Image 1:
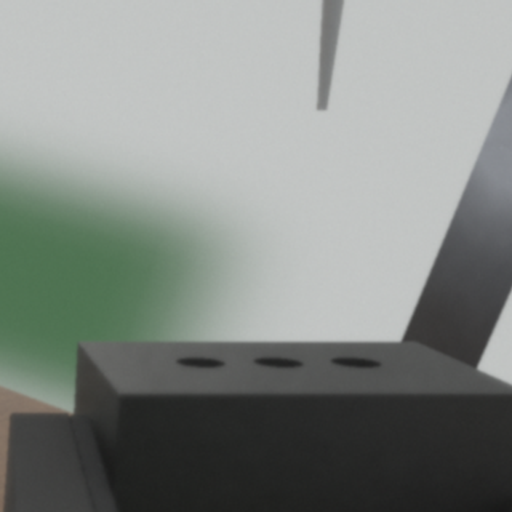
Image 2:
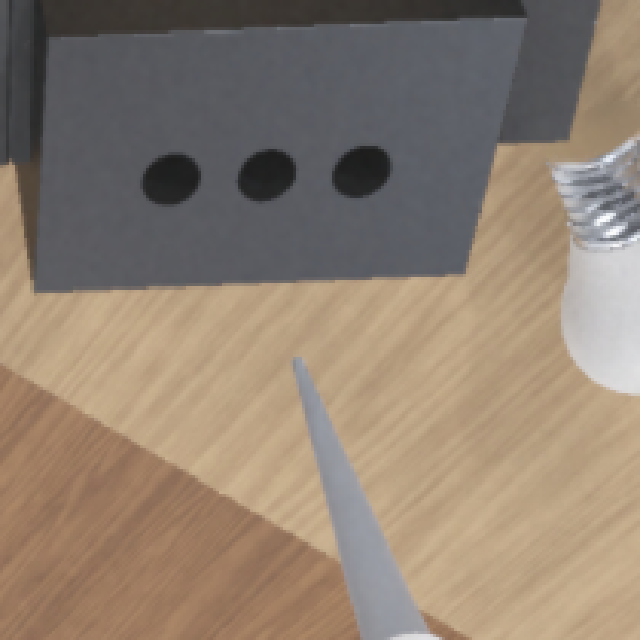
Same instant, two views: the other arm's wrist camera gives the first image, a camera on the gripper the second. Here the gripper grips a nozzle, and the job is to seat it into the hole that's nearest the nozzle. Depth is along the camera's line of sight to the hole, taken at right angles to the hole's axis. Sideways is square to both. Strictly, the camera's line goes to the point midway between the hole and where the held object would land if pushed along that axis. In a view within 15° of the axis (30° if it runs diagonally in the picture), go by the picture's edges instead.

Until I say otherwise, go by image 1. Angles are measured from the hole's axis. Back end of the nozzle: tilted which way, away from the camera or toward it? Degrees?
Toward the camera, 4°
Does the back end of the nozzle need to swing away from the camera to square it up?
Yes
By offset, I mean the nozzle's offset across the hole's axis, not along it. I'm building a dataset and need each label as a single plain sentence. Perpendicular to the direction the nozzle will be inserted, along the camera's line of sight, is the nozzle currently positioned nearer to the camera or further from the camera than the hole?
It is positioned further from the camera.
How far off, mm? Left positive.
-1.6 mm
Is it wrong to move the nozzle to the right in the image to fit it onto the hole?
Yes
